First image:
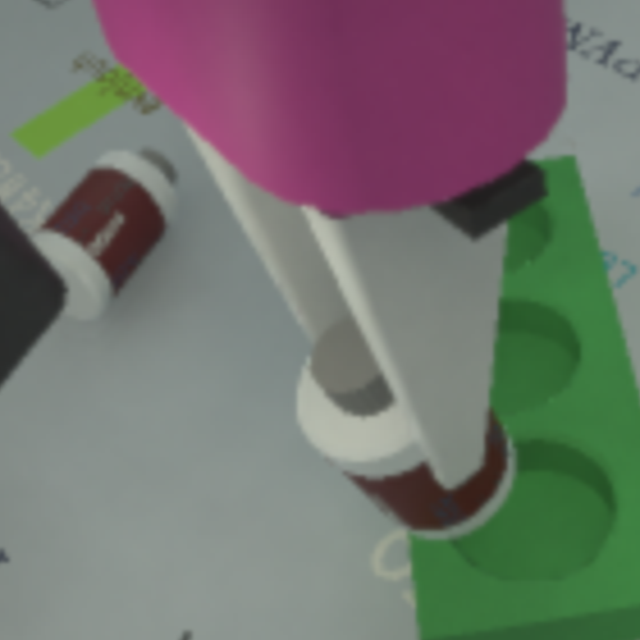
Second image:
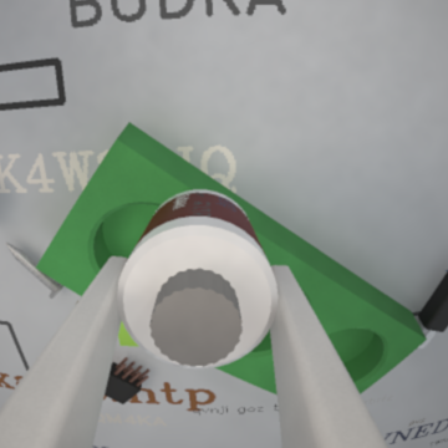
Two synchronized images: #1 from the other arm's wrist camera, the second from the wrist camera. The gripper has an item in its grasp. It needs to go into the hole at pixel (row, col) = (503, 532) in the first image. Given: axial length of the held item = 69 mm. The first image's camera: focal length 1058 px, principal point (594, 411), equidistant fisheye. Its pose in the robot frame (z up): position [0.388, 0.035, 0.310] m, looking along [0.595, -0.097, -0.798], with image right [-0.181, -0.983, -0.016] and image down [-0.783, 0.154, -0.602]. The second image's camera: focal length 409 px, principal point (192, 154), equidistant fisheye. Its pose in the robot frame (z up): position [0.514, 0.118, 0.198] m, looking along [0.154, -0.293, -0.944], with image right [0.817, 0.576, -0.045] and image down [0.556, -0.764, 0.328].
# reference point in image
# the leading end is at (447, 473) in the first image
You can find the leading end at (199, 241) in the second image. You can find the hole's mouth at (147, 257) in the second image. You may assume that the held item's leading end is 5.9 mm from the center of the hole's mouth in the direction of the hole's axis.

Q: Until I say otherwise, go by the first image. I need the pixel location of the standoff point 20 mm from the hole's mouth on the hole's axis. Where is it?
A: (527, 463)
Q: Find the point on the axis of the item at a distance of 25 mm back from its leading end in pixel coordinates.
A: (416, 436)
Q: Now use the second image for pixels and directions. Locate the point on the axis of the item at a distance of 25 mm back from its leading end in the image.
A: (198, 263)
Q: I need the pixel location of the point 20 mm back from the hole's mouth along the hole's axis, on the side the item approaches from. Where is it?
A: (140, 287)
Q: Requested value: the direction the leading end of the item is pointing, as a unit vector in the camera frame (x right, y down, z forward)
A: [0.03, -0.07, 1.00]
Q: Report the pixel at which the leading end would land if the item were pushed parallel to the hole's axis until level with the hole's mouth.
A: (200, 233)
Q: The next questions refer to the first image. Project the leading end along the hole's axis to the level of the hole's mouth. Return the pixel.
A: (450, 485)
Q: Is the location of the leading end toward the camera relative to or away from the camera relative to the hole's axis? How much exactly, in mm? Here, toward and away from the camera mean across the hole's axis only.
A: away, 11.0 mm
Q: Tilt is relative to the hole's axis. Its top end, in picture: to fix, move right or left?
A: right
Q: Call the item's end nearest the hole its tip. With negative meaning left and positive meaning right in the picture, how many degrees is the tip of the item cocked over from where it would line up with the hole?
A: 13°
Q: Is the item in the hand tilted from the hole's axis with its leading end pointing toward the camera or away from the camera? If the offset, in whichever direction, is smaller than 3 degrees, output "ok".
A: away
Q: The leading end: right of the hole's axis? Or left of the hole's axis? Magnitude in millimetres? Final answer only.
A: left, 22.0 mm
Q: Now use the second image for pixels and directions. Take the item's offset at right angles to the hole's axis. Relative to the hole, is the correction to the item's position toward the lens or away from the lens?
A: Away from the lens
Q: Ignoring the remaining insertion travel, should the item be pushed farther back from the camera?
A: Yes.
